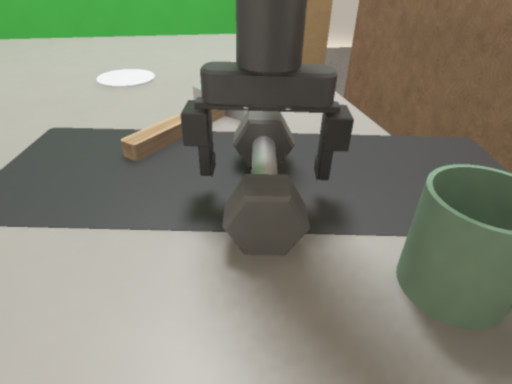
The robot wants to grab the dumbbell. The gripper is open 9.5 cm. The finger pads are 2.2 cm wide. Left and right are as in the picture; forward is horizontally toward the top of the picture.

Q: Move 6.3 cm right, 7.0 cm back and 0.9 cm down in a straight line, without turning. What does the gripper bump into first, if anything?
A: The dumbbell
